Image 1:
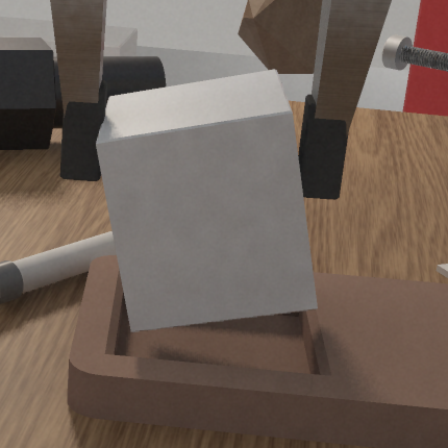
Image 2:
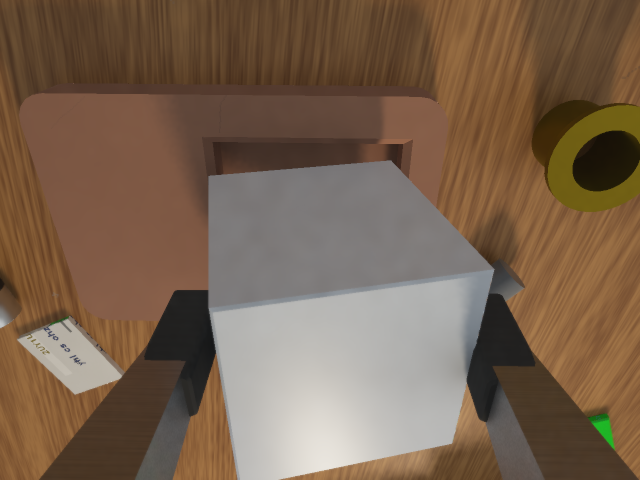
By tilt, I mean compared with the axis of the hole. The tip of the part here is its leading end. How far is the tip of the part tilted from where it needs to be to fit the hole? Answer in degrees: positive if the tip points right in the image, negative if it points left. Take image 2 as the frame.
-14°
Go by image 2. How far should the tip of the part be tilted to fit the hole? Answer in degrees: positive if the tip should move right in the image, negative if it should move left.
+14°
